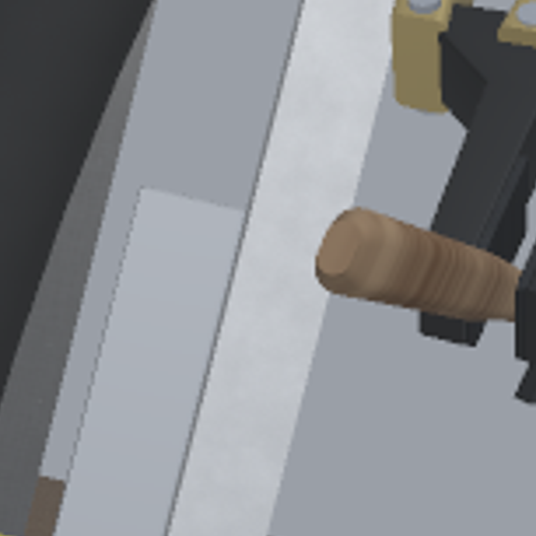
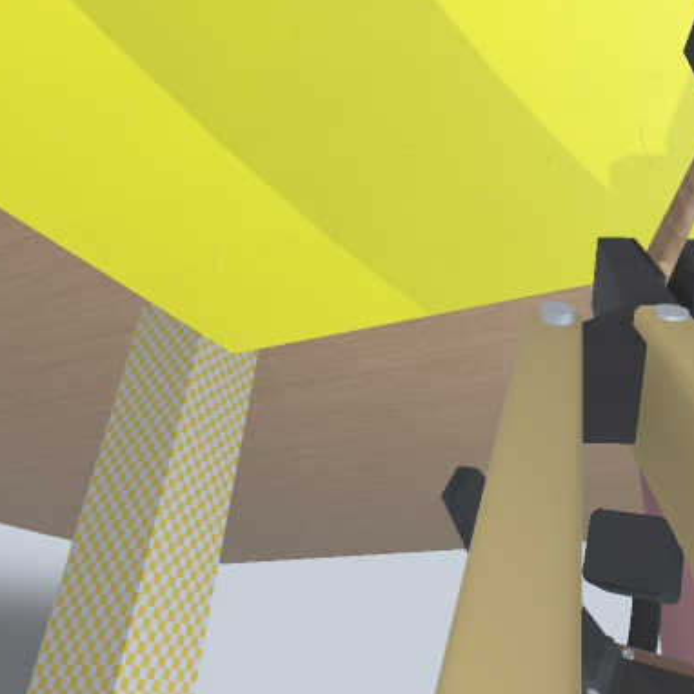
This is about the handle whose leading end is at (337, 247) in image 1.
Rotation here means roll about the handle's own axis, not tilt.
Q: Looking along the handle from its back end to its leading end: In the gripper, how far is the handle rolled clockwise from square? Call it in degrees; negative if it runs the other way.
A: -9

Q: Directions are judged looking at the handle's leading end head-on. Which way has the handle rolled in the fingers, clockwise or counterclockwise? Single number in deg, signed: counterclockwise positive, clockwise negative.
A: -9

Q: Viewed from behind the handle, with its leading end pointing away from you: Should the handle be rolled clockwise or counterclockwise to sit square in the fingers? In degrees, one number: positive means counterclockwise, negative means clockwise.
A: -9
